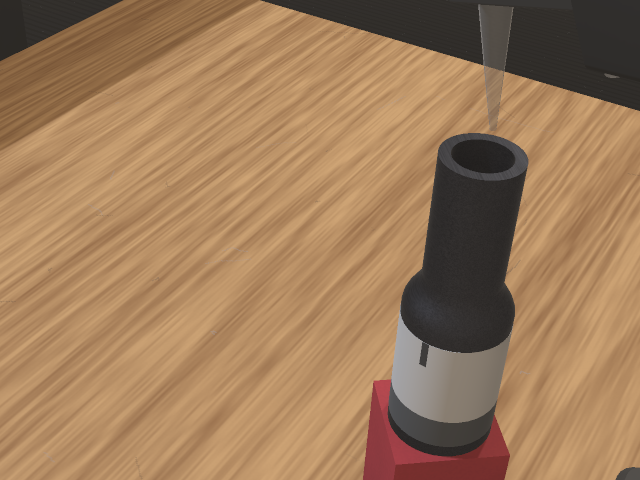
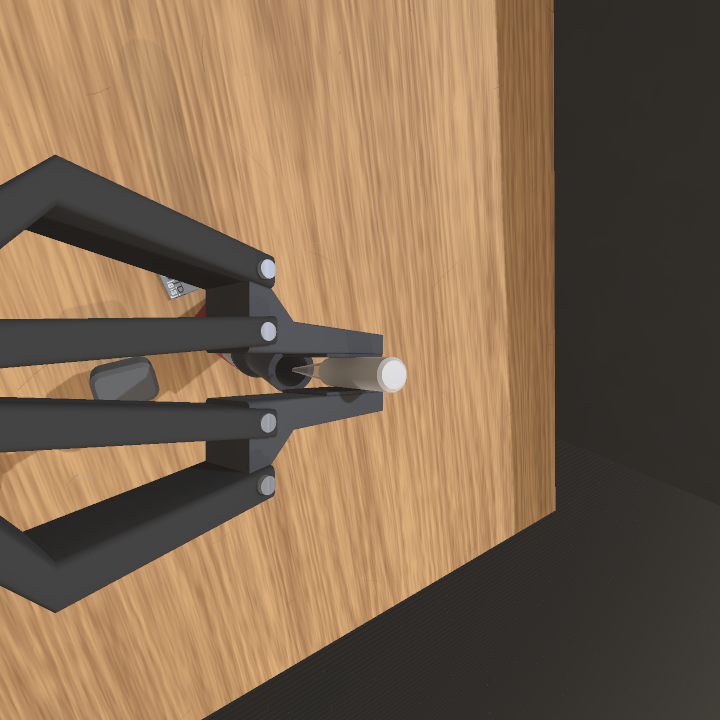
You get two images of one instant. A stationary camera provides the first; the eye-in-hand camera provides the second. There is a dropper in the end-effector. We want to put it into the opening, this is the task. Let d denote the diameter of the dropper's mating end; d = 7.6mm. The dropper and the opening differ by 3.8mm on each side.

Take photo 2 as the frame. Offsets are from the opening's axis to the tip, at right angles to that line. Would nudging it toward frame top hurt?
Yes

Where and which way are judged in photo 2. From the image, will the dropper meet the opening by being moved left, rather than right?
No

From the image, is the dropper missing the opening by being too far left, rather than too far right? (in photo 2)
Yes

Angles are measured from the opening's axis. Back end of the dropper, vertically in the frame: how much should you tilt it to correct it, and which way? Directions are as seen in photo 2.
12°, down

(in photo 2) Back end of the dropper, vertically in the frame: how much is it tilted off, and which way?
12°, up
